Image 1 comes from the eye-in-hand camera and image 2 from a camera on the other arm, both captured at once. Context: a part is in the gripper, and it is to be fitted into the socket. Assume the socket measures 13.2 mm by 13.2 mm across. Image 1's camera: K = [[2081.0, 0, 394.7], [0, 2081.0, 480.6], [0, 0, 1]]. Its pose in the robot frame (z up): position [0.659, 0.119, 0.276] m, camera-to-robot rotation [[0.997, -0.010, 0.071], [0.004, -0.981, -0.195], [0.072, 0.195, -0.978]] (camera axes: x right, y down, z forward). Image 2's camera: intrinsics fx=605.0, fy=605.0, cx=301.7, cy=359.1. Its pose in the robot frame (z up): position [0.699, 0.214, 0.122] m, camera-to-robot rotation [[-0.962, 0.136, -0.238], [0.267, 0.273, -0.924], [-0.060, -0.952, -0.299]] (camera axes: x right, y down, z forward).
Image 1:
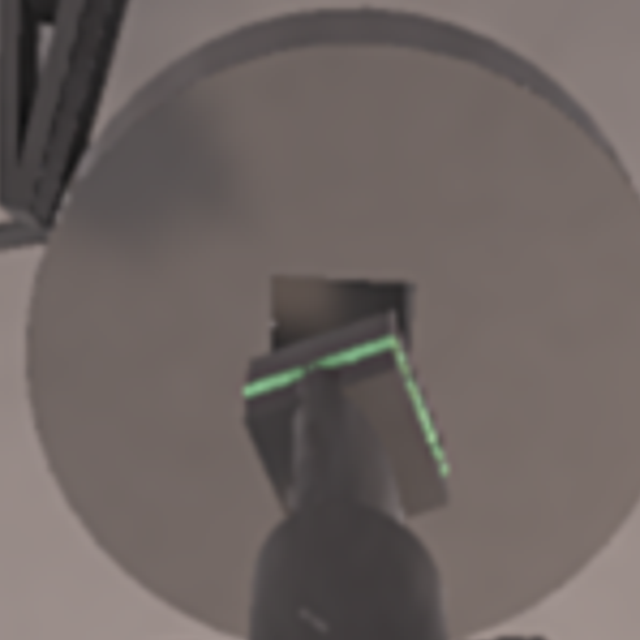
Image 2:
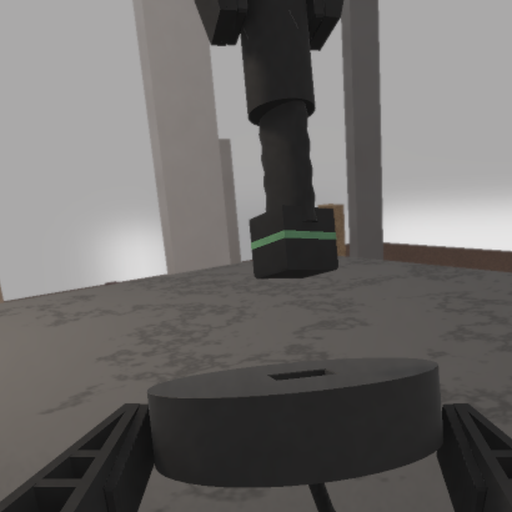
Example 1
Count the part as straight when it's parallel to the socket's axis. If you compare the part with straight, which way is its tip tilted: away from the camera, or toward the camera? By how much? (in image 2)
Toward the camera, 3 degrees
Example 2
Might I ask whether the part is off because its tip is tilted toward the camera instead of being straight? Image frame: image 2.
Yes
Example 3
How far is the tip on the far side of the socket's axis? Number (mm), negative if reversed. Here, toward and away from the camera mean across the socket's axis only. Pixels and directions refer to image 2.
-3.2
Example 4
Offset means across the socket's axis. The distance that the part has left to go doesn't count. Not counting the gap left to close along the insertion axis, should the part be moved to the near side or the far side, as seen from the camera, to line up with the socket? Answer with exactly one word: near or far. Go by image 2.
far
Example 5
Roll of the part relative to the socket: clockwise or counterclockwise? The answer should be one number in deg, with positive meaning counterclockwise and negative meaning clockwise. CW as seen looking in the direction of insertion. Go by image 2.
24
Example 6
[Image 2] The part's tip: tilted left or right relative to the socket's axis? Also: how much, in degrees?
0°
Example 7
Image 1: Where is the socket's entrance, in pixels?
(339, 345)
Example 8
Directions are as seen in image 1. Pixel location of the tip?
(346, 397)
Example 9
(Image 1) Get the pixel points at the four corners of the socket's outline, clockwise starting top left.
(273, 276), (413, 283), (403, 412), (267, 406)
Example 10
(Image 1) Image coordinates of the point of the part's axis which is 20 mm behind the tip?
(347, 507)
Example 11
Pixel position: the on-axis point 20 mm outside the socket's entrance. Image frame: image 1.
(343, 425)
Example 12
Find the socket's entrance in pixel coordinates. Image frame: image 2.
(302, 374)
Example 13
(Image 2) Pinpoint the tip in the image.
(296, 274)
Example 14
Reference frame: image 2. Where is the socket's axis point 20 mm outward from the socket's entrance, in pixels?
(294, 282)
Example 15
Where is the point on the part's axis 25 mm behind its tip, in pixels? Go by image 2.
(285, 154)
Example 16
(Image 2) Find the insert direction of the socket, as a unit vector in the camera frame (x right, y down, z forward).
[0.09, 0.99, 0.08]
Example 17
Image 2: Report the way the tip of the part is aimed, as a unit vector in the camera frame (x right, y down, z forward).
[0.09, 1.00, 0.02]
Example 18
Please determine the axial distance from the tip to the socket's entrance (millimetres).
21.4
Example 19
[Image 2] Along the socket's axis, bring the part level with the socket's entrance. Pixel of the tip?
(305, 375)
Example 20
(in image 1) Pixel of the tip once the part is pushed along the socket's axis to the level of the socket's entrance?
(342, 313)
